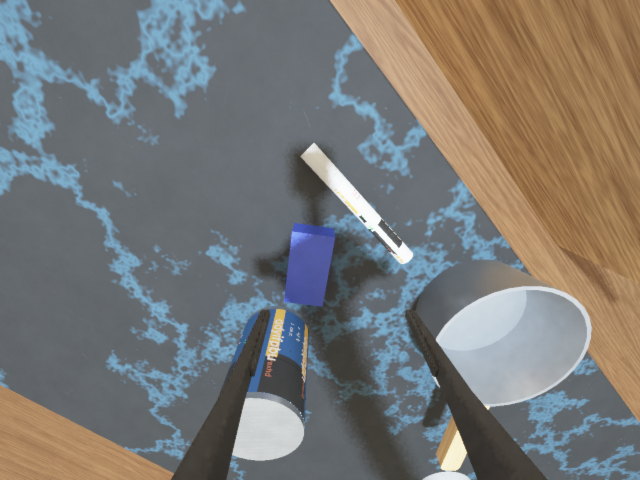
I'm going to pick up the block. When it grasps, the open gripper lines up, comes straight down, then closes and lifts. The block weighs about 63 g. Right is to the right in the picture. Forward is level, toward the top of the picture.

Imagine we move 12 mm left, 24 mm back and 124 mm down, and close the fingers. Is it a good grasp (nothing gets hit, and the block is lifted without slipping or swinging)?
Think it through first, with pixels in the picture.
Open fingertips: (281, 252) and (351, 252)
Their height above the table: 10 mm
Way in: clear.
The fingers overlap it by 14 mm from their tips.
Width at the pads: 39 mm
Once gripped, the pads press on it about 10° from head-on.
Weight: about 63 g
Center of mass: (308, 265), 13 mm horizontally from the middle of where it's gripped
The pads can hold that.
Answer: Yes.

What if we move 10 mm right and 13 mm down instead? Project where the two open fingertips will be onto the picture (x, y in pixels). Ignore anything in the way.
(291, 297) and (415, 297)

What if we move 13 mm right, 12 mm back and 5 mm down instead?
(297, 324) and (423, 324)

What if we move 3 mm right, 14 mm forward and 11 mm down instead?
(277, 277) and (407, 278)

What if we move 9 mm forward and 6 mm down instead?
(271, 291) and (403, 291)
